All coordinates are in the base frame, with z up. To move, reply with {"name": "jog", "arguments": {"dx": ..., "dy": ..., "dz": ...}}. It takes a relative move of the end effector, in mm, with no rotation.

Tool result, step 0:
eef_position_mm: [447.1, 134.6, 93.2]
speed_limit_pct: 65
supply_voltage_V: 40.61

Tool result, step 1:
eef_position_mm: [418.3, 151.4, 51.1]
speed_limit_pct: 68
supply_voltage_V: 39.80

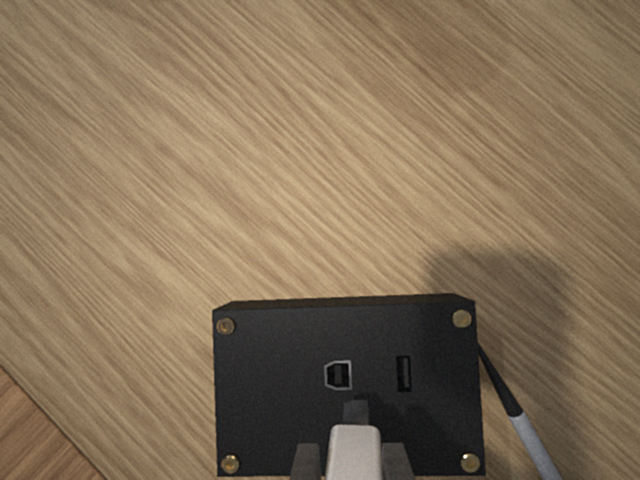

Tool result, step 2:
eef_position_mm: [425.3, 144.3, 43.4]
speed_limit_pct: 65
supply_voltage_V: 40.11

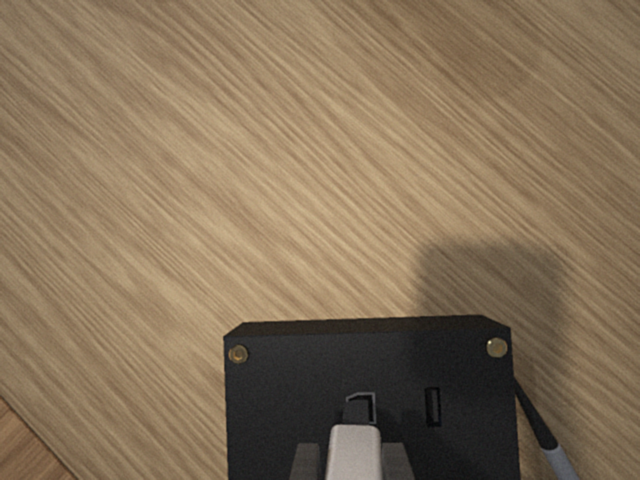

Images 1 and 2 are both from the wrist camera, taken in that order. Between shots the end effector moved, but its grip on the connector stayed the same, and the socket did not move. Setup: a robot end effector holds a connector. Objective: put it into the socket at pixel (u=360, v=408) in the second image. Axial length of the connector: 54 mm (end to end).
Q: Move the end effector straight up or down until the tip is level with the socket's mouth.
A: {"name": "jog", "arguments": {"dx": 0.0, "dy": 0.0, "dz": -1.7}}
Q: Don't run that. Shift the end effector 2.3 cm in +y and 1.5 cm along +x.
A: {"name": "jog", "arguments": {"dx": 15.0, "dy": 23.0, "dz": 0.0}}
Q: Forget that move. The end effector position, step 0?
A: [447.1, 134.6, 93.2]
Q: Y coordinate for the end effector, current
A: 144.3 mm
